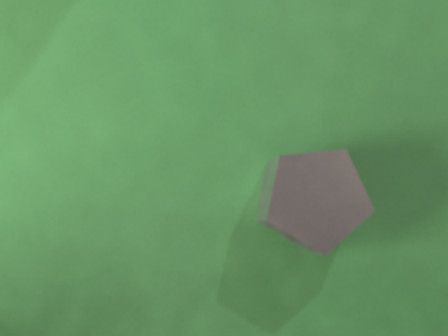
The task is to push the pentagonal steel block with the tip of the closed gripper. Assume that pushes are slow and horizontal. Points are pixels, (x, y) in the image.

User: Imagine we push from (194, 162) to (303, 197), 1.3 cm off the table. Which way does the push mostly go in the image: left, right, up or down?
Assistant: right

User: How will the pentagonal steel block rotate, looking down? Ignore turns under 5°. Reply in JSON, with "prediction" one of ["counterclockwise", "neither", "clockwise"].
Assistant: {"prediction": "neither"}
